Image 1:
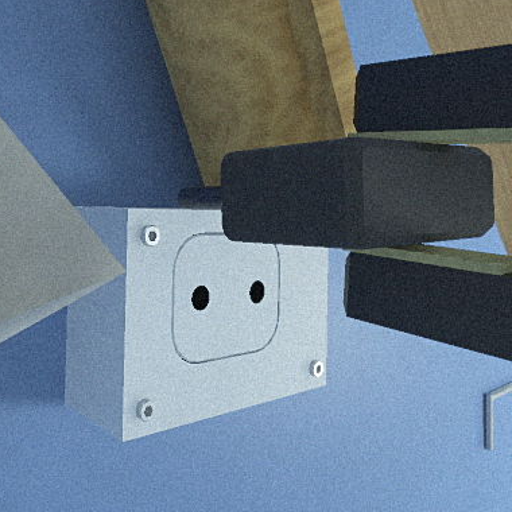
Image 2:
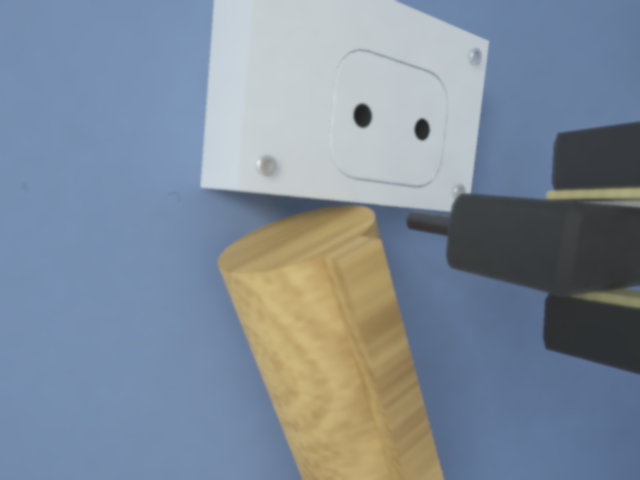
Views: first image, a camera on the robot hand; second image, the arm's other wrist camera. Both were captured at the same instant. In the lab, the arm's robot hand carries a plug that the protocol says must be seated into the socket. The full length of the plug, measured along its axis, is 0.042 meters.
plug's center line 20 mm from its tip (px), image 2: (512, 232)
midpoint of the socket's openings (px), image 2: (393, 123)
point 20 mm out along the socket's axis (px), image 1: (307, 311)
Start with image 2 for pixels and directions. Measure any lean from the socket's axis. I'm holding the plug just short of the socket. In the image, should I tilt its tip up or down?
Down
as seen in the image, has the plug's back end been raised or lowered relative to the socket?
it's been lowered.
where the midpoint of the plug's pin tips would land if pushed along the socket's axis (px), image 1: (194, 197)
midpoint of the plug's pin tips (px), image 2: (439, 221)
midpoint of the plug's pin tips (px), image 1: (218, 197)
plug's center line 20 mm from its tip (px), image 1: (300, 195)
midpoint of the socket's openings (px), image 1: (230, 294)
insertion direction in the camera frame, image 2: [-0.54, -0.12, 0.83]
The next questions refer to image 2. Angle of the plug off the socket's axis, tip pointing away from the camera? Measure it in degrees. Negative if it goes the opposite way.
-1
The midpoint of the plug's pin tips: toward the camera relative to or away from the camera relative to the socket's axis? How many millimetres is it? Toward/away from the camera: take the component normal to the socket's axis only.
9 mm away
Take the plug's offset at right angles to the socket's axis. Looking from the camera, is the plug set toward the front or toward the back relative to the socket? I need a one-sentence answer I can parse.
It is set toward the back.
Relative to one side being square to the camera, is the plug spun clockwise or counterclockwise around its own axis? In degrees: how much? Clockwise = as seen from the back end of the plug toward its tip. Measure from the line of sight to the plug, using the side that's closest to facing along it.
5 degrees counterclockwise
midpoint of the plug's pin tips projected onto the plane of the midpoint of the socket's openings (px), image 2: (419, 218)
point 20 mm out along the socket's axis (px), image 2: (460, 113)
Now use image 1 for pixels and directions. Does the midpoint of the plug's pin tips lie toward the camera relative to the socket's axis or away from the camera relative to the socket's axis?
toward
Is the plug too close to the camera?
Yes.
